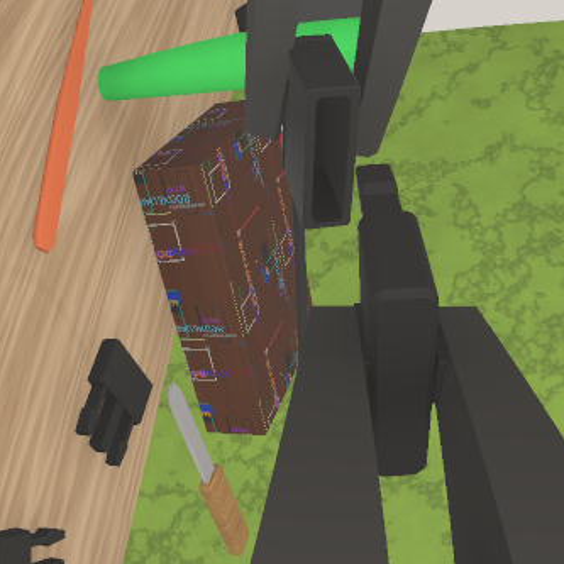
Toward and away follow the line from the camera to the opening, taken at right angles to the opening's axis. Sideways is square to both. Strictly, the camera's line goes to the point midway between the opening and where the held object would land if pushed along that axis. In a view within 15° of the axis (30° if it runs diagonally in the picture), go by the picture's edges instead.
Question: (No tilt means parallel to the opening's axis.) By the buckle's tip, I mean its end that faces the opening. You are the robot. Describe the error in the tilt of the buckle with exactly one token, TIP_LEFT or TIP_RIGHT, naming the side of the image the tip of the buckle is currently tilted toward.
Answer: TIP_RIGHT

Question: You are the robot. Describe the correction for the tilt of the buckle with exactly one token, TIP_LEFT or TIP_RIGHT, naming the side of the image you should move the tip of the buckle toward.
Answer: TIP_LEFT

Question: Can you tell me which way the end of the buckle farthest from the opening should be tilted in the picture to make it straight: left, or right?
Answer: Right

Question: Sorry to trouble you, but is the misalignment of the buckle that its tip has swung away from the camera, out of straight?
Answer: Yes

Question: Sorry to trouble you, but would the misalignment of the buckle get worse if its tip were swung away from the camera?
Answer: Yes

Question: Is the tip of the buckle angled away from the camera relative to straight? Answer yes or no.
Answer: yes

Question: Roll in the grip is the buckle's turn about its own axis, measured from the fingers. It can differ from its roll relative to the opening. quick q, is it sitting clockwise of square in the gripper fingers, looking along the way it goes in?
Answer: no

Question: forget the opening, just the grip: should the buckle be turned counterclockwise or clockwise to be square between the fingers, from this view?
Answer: clockwise

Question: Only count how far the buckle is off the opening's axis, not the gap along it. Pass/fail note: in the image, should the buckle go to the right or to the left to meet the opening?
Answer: To the left

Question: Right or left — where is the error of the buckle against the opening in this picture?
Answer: Right

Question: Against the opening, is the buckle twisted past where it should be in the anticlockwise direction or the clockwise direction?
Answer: anticlockwise

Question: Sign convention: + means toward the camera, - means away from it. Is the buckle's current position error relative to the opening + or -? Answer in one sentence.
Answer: The error is +.

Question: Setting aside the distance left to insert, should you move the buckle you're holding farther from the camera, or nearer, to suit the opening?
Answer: Farther

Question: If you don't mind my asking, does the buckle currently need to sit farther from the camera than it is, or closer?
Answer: farther
